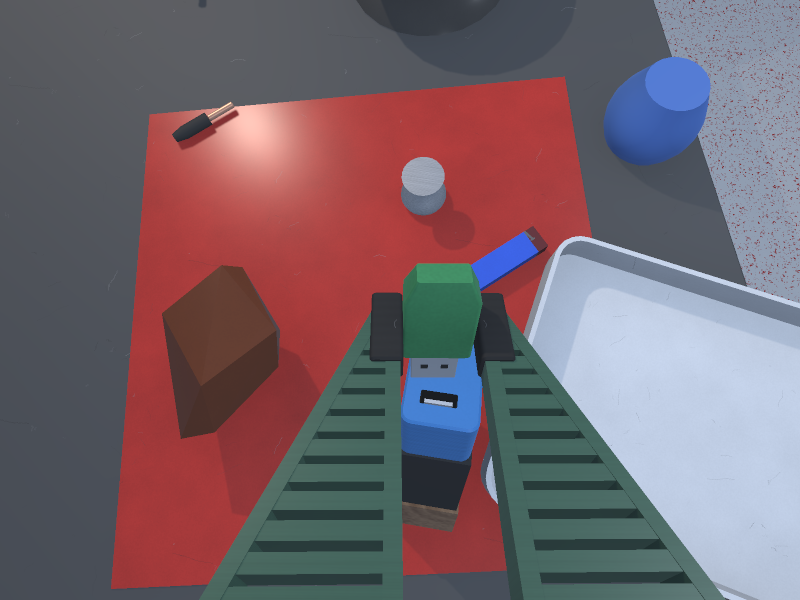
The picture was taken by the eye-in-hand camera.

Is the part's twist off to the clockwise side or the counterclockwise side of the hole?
counterclockwise

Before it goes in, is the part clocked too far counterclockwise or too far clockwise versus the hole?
counterclockwise

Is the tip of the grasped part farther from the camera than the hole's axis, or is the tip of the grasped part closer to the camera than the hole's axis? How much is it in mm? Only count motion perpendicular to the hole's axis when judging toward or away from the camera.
9.8 mm closer

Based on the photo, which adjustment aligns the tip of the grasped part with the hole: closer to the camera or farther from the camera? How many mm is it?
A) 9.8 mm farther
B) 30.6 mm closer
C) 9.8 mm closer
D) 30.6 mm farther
A

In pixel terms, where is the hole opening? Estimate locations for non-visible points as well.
(438, 398)

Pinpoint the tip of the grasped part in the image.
(432, 370)

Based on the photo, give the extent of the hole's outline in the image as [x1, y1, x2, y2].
[419, 389, 458, 408]

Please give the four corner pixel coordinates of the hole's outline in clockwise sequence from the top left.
(421, 389), (458, 394), (457, 408), (419, 402)

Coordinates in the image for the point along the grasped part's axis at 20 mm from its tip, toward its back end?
(437, 326)

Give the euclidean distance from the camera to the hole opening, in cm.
16.3 cm

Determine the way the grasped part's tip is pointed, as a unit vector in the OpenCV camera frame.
[-0.02, 0.65, 0.76]

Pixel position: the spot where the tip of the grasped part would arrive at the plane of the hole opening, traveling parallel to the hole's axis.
(425, 423)
